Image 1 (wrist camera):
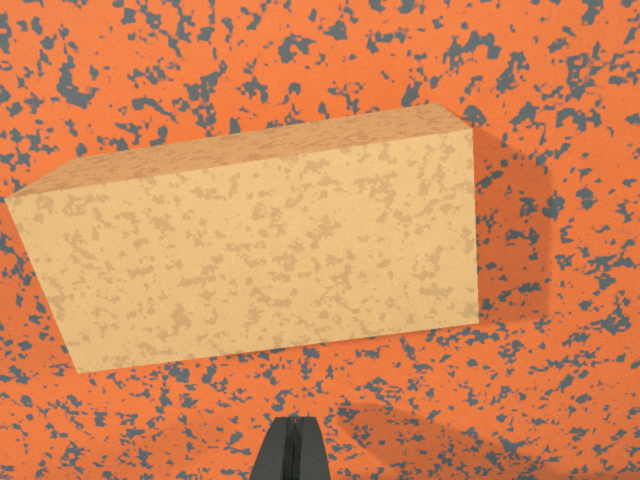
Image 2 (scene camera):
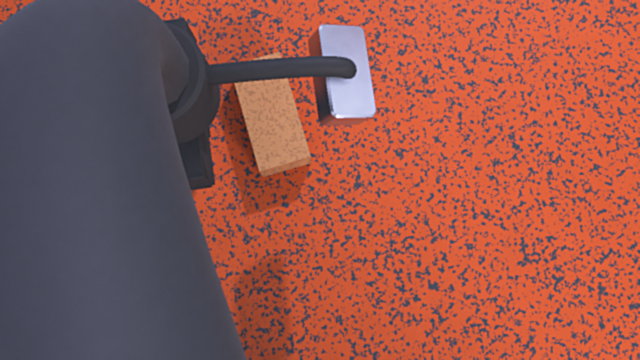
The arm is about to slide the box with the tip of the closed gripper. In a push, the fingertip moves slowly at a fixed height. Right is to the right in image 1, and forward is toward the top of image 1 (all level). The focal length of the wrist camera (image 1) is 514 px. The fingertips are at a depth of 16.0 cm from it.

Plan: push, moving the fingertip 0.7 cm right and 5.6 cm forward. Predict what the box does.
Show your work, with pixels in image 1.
The push goes from (296, 426) to (318, 267).
In image 1, it goes mostly up.
The center of mass is at (261, 234).
The push's line passes right of the center of mass.
Pushing up, right of the center of mass, turns it counterclockwise.
Answer: It slides, and turns counterclockwise by about 15° (seen from above).
